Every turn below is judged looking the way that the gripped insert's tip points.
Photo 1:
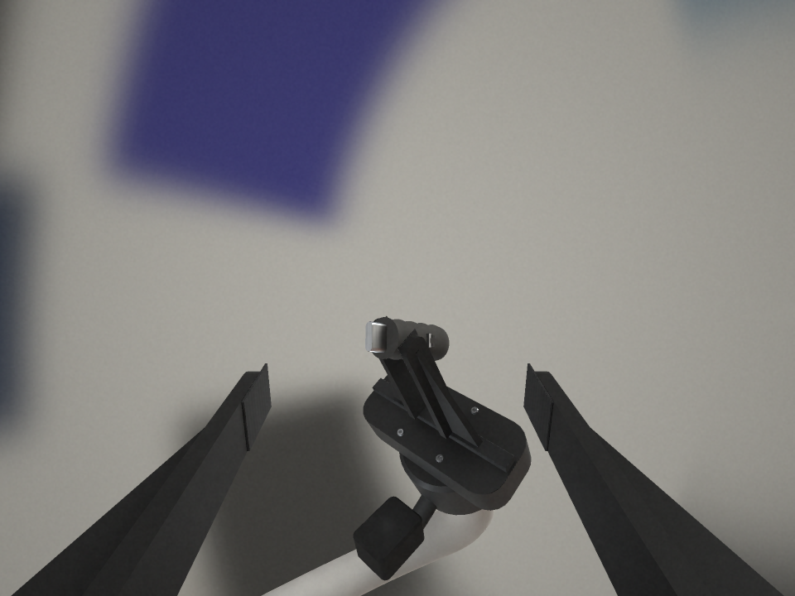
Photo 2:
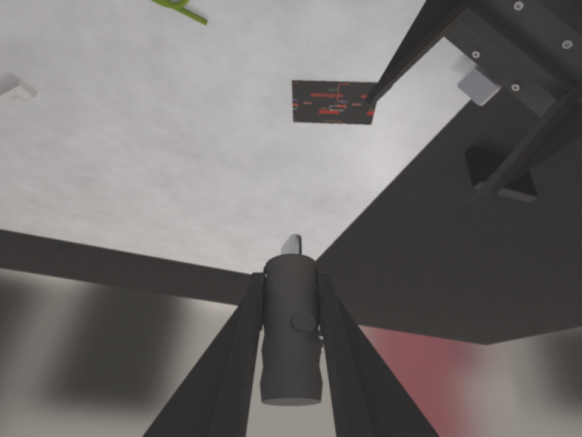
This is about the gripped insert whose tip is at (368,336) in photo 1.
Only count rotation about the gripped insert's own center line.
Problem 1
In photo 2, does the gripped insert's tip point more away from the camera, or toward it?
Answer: Away
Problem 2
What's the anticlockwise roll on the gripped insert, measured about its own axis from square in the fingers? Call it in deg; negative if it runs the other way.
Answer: -23
